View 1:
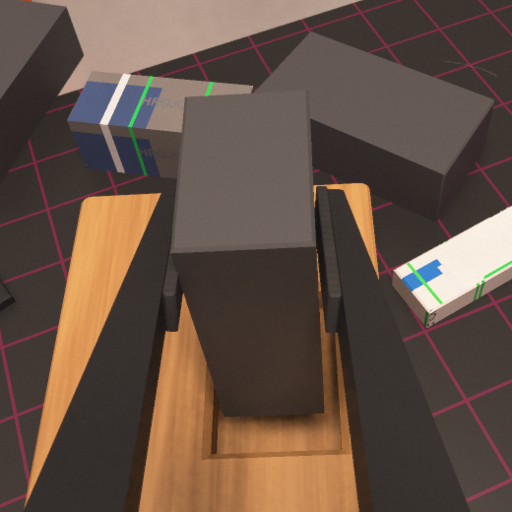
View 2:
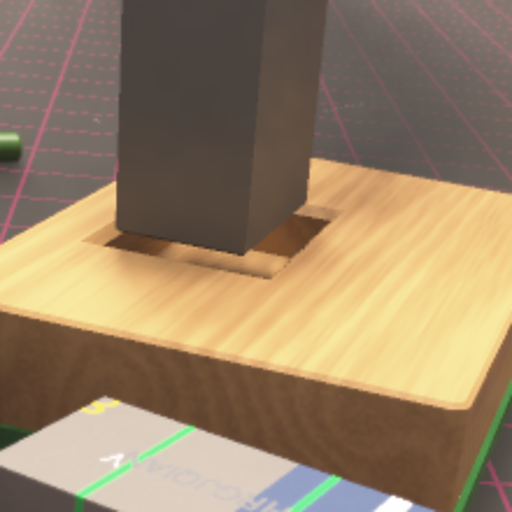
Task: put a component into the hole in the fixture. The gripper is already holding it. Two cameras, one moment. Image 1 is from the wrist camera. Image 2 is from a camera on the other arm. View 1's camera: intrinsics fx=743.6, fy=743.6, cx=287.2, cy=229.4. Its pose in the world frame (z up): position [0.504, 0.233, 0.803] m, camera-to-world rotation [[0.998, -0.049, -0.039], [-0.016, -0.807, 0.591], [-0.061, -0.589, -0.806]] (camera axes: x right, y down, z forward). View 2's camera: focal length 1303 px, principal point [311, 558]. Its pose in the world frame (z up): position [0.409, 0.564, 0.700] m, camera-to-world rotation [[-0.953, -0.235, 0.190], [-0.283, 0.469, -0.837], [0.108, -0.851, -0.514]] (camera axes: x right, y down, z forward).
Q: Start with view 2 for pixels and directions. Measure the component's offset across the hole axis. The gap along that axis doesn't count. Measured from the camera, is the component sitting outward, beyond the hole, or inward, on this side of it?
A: Inward
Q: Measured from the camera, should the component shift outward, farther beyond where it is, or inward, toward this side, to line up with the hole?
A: Outward
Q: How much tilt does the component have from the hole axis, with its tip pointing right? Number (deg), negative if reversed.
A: 0.1
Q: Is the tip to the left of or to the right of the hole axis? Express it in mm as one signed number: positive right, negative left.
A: -1.2
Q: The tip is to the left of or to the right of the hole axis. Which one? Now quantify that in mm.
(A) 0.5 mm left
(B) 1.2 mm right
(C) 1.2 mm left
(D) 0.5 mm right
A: C
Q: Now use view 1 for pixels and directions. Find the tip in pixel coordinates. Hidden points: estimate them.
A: [274, 347]
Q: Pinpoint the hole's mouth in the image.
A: [275, 364]
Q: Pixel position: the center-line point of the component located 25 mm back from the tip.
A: [266, 299]
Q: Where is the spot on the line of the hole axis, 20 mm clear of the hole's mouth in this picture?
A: [269, 328]
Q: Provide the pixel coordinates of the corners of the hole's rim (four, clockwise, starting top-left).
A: [217, 292], [332, 287], [341, 446], [209, 451]
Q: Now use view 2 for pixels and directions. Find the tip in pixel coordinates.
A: [215, 218]
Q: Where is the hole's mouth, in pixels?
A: [221, 225]
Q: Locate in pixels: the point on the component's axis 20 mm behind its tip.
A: [223, 112]
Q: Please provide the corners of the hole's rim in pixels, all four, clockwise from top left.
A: [94, 240], [185, 183], [332, 211], [263, 274]
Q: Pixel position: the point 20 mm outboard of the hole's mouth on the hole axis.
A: [228, 121]
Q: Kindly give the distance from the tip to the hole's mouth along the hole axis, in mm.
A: 2.3 mm
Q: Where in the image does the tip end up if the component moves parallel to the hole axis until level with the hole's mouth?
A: [215, 229]
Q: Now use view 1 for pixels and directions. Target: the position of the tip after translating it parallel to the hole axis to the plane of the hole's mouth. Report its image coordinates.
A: [274, 351]
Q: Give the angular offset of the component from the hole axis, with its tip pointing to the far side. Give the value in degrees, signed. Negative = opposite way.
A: 0.0
